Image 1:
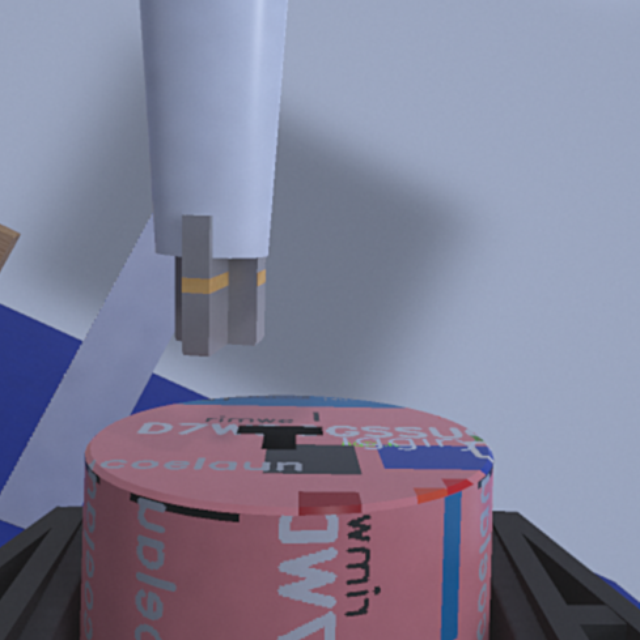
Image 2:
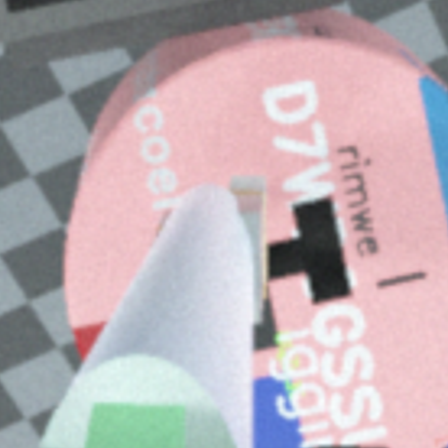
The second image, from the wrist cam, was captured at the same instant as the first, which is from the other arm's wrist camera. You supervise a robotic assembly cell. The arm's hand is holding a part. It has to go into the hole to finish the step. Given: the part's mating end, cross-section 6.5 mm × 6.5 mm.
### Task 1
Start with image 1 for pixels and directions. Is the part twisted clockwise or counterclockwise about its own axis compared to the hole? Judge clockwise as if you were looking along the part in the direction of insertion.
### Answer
clockwise
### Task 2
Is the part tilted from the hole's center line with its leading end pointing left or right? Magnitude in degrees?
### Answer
right, 0.8 deg
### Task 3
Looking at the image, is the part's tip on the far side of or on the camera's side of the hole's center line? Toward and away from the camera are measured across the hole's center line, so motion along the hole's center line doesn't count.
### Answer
camera's side
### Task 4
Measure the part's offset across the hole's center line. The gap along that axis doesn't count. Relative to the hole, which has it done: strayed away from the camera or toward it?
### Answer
toward
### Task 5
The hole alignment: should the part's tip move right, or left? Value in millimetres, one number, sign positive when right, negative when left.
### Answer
5.5
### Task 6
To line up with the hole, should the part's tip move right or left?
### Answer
right
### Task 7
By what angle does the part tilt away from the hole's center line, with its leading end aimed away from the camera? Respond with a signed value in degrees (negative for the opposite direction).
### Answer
5.1
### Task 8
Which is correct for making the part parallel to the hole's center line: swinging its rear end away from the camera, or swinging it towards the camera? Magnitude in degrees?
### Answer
away, 5.1 deg
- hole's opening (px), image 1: [279, 437]
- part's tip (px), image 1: [210, 346]
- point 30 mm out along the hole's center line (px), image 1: [289, 68]
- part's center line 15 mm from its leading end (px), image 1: [212, 143]
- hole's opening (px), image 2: [292, 257]
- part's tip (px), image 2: [215, 224]
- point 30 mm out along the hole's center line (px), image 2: [332, 406]
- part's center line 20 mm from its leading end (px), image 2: [192, 319]
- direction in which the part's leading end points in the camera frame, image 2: [0.04, -0.02, 1.00]
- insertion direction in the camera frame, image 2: [-0.04, -0.01, 1.00]
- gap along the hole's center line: 7.9 mm
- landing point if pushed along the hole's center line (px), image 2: [212, 196]
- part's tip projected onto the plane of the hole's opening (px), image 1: [208, 452]
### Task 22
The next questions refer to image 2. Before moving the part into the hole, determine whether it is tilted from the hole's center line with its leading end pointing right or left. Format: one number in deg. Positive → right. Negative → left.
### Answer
5.1
